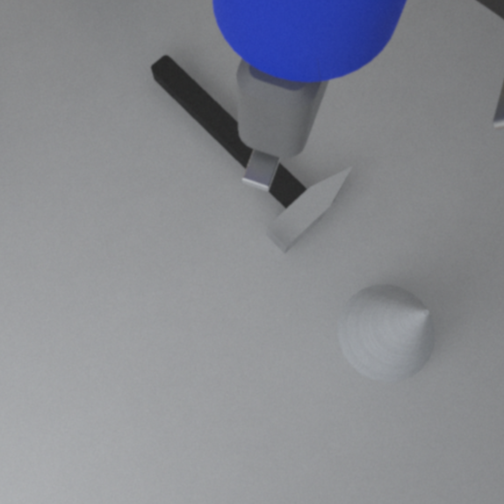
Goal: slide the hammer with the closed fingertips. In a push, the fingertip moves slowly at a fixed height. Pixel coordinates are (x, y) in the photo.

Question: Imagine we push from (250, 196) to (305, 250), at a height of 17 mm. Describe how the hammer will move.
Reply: It slides, and turns counterclockwise by about 45° (seen from above).
